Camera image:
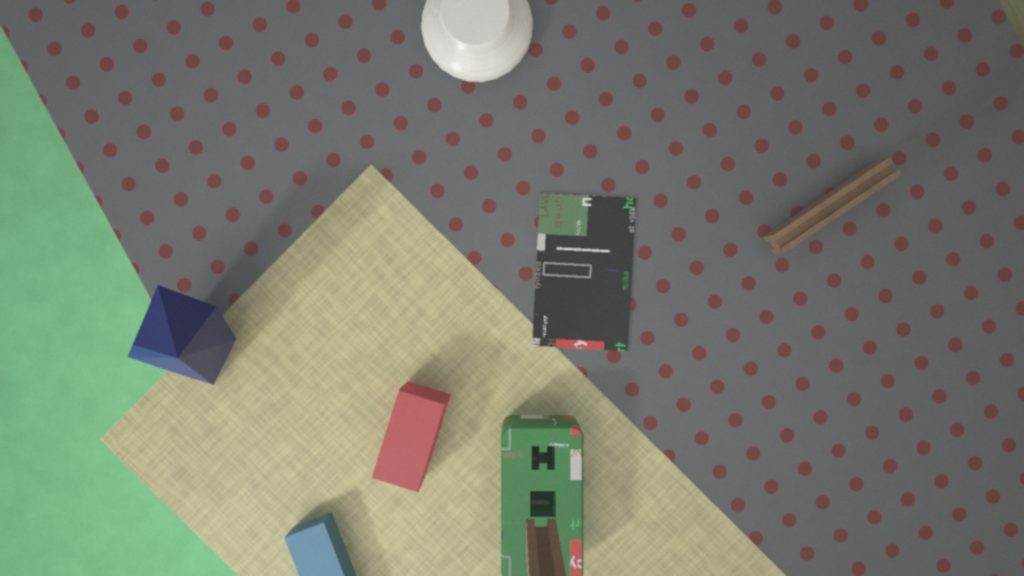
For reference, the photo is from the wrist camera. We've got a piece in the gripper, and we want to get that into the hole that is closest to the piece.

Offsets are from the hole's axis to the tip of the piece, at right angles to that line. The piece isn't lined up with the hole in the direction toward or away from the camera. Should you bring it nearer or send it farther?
Nearer
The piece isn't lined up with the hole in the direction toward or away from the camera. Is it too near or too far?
Too far
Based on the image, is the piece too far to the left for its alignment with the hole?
Yes
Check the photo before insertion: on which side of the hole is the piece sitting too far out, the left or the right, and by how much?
The left, 6 mm
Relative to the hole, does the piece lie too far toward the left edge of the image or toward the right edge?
It lies too far toward the left edge.
